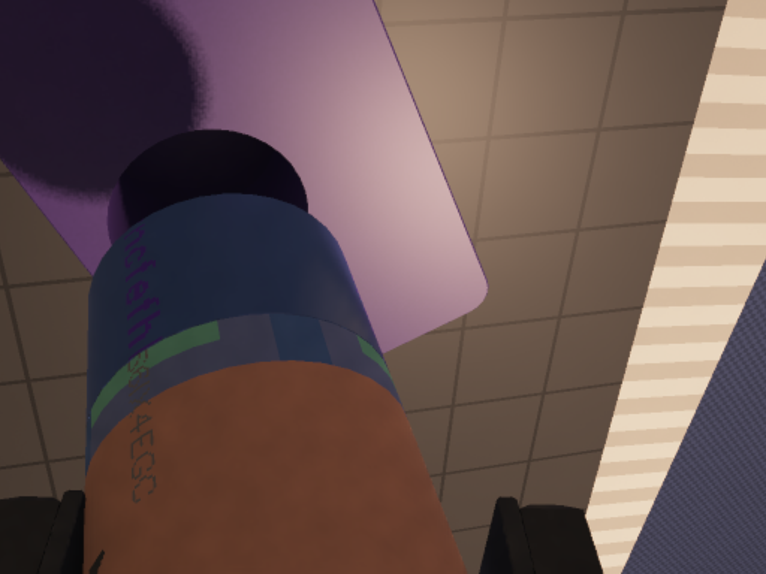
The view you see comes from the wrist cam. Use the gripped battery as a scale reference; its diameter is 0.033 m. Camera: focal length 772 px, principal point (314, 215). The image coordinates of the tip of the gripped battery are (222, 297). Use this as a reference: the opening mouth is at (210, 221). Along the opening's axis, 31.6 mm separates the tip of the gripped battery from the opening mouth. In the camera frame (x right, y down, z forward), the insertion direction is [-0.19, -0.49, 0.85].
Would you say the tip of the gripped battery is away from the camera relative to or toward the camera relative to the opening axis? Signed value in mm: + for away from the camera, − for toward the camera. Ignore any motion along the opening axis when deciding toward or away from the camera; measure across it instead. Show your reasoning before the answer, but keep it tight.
Tip at (222, 297), opening at (210, 221)
Gap along the axis ≈ 31.6 mm
Pushed straight in, it lands at (204, 184)
Its miss has a component of 37.3 px toward the camera
Scale that way ≈ 5.3 px/mm
Offset = 37.3 / 5.3 = 7.0 mm
So: -7.0

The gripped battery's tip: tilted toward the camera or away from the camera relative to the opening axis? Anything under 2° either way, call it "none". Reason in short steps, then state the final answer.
Tip at (222, 297)
30 mm back along its center line: (259, 504)
If it were straight, that would be at (251, 481)
The difference has a component of 25.8 px away from the camera
At about 7.06 px/mm, that's 25.8 / 7.06 = 3.7 mm
Its rear end leans asin(3.7 / 30) = 7° that way, so its tip points toward the camera
So: toward

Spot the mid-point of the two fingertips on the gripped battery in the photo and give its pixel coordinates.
(290, 535)

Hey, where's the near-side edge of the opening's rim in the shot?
(196, 130)

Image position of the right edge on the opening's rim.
(308, 206)

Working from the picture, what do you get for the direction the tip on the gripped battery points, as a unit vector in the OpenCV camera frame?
[-0.21, -0.59, 0.78]
